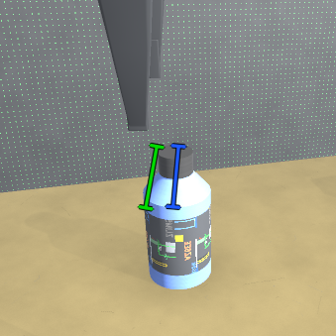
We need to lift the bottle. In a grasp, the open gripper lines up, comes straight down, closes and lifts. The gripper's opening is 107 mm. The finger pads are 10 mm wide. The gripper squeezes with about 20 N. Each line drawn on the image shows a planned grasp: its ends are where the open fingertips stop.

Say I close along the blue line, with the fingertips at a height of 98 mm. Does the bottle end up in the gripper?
Yes
